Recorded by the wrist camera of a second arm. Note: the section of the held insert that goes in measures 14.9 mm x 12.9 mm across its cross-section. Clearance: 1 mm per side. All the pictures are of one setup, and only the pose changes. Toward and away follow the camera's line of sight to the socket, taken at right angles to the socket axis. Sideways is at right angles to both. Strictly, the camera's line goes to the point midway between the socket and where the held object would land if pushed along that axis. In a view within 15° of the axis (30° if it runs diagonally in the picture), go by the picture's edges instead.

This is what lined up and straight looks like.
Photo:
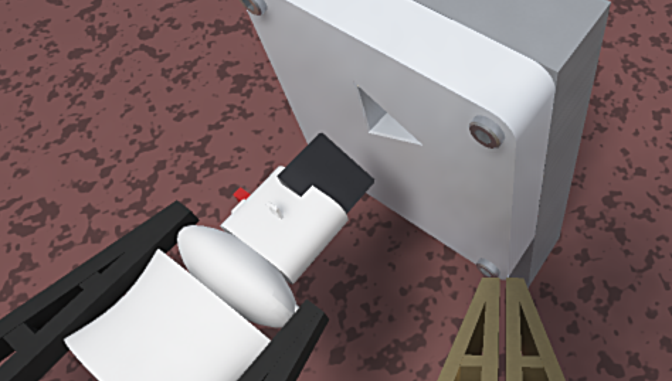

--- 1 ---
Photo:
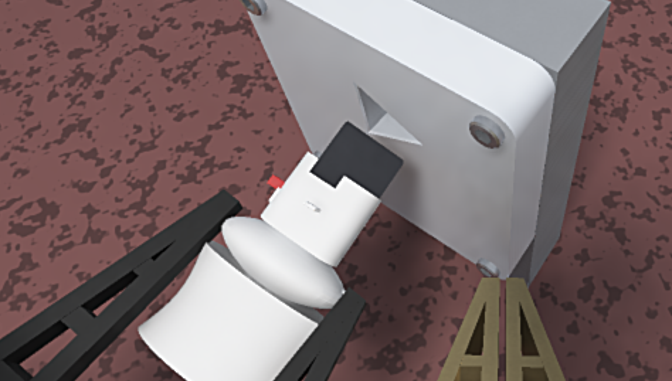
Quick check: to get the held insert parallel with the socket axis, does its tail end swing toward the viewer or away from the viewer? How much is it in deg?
Toward, 15 degrees
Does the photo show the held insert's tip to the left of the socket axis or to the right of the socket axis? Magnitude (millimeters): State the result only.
Right, 1.2 mm
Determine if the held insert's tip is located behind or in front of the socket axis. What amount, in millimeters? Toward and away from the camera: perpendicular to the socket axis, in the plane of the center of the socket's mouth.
In front, 3.3 mm

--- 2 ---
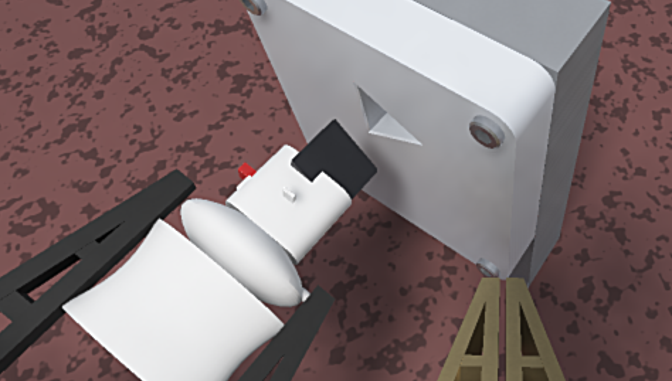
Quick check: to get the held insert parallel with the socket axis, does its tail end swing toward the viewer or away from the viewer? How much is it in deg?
Away, 2 degrees
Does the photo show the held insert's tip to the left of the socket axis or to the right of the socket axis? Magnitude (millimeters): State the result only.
Left, 1.7 mm
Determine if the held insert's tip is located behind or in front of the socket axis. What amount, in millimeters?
Behind, 1.6 mm

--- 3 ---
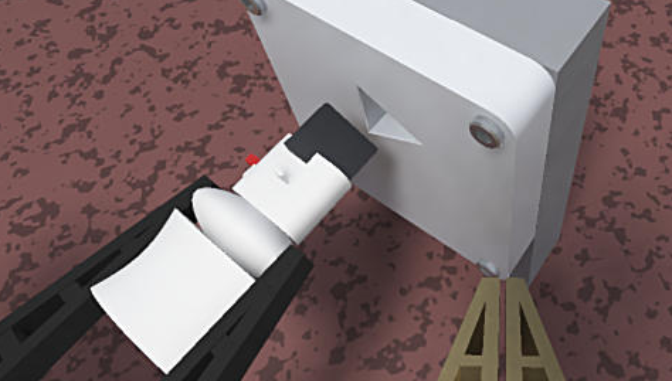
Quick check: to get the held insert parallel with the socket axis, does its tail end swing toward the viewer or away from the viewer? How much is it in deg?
Toward, 5 degrees
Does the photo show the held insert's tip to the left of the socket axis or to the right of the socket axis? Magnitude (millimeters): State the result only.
Left, 3.6 mm
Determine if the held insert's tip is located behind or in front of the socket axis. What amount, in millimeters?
Behind, 2.3 mm

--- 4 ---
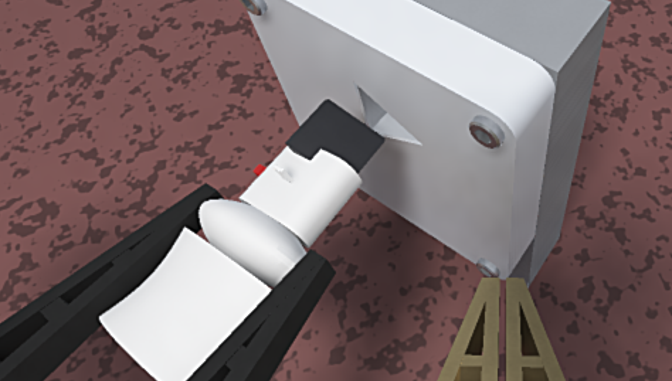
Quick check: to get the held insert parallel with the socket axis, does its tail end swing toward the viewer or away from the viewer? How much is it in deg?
Toward, 2 degrees
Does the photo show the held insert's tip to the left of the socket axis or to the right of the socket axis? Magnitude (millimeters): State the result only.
Left, 2.8 mm
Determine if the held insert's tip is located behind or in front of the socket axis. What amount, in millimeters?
In front, 4.7 mm

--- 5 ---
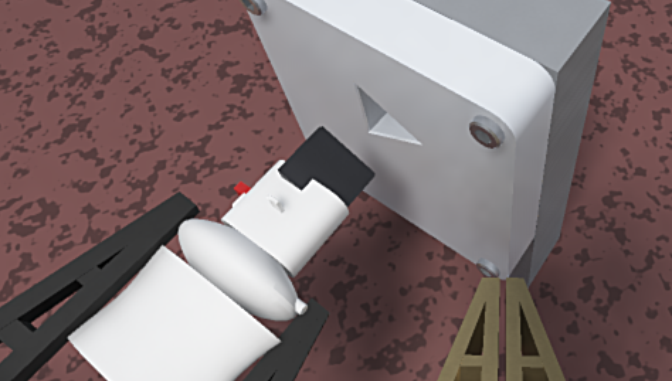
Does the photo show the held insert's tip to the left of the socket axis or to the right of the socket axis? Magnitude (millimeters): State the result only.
Left, 0.8 mm
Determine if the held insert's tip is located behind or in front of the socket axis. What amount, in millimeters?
In front, 0.5 mm
